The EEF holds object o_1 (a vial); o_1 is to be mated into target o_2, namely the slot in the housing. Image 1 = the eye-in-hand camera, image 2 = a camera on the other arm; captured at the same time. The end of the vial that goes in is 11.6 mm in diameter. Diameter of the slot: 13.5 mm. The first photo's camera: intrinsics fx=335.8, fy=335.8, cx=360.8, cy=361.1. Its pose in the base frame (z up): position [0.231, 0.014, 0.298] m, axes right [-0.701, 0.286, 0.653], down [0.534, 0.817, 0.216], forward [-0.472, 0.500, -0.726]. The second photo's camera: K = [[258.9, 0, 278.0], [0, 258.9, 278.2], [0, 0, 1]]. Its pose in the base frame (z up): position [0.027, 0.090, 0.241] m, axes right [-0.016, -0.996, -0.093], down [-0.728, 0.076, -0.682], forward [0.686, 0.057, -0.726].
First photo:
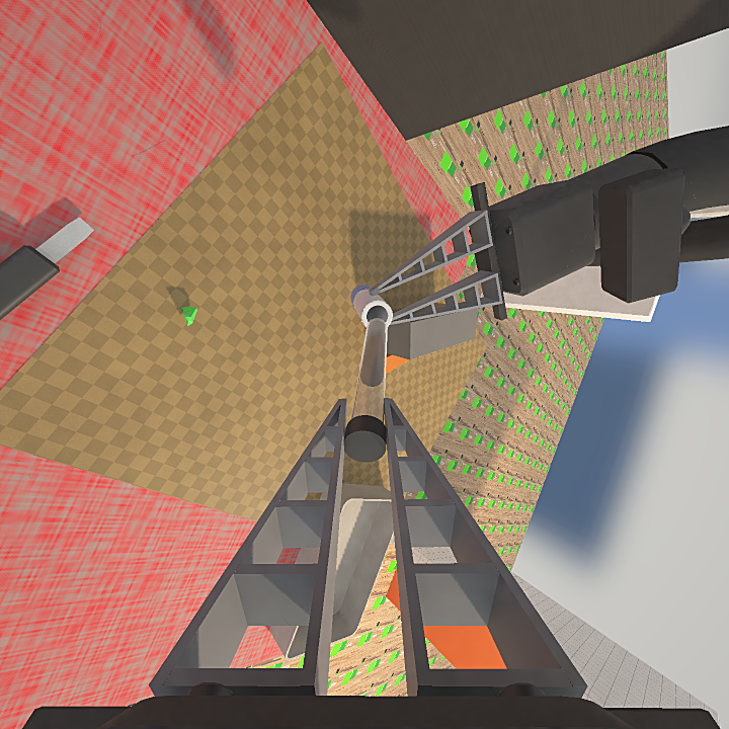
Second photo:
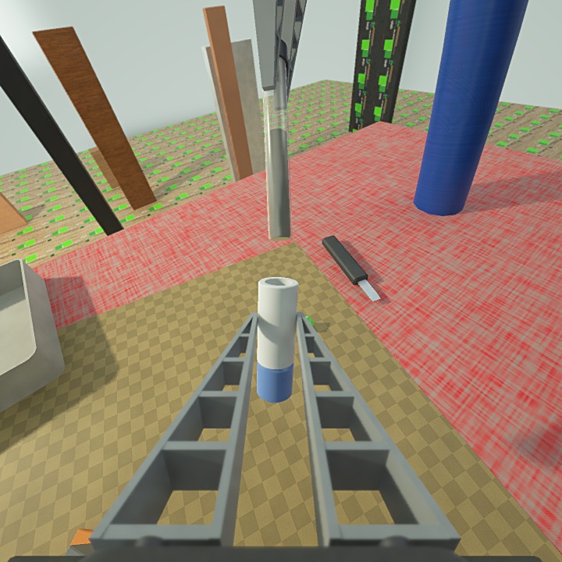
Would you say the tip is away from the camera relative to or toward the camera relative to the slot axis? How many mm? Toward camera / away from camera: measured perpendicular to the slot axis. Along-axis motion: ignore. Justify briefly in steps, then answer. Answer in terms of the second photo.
The second photo: tip at (280,239), slot at (278,281)
The first photo: tip at (377,327), slot at (377,316)
Let g be the gap along the axis, d the offset away from the second photo's camera, and s the offset to the right in the second photo
s ≈ 0.3 mm
In the second photo it looks 20.5 mm out along the axis: 0.96 g + 0.26 d = 20.5
In the first photo it looks -3.7 mm across the axis (right is positive): -0.95 d + 0.31 s = -3.7
Solving: g = 20.3 mm, d = 4.0 mm
=> Away, 4.0 mm

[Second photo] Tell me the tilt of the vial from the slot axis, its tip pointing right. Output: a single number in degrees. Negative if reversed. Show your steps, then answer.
Tip at (280,239)
50 mm back along its center line: (276,136)
If it were straight, that would be at (285,122)
The difference has a component of 8.4 px left
At about 2.18 px/mm, that's 8.4 / 2.18 = 3.9 mm
Its back end leans asin(3.9 / 50) = 4° that way, so its tip points right
=> +4

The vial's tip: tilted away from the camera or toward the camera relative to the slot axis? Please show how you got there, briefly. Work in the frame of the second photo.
If it were straight, the vial would be seen about 84° from end-on
It's seen about 99° from end-on
Its back end leans 99 - 84 = 15° away from the camera, so its tip points toward the camera
=> Toward
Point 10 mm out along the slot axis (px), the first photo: (380,320)
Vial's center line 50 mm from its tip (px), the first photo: (371,376)
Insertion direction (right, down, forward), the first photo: [-0.14, -0.36, 0.92]
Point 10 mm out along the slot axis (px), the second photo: (279,261)
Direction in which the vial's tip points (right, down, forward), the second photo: [0.04, 1.00, -0.01]
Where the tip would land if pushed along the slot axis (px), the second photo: (279,279)
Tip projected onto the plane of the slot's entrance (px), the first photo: (371,318)

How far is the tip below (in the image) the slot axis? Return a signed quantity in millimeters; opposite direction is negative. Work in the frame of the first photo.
+1.0

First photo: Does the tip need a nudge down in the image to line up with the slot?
No
